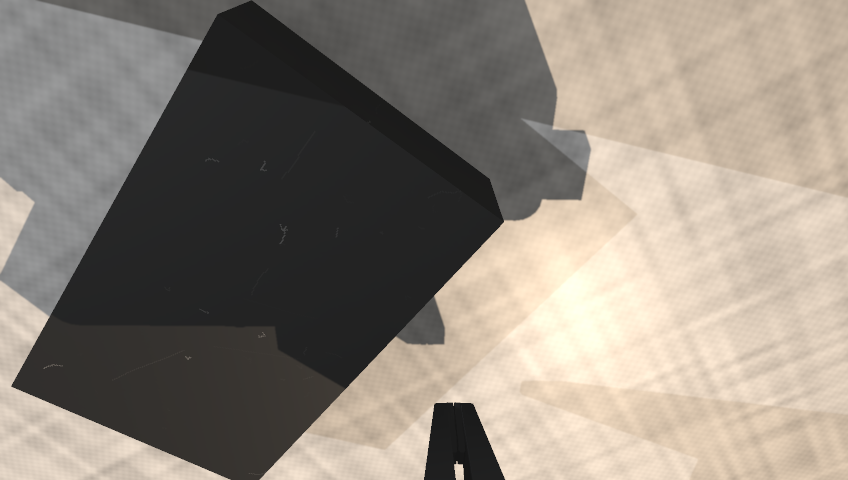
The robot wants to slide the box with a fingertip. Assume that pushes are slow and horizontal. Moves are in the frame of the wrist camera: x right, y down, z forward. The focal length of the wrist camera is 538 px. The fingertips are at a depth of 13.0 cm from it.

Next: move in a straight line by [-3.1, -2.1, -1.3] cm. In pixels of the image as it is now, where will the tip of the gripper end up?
[312, 330]

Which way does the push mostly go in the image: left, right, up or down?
left

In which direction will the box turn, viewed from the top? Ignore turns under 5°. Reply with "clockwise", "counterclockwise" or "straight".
straight
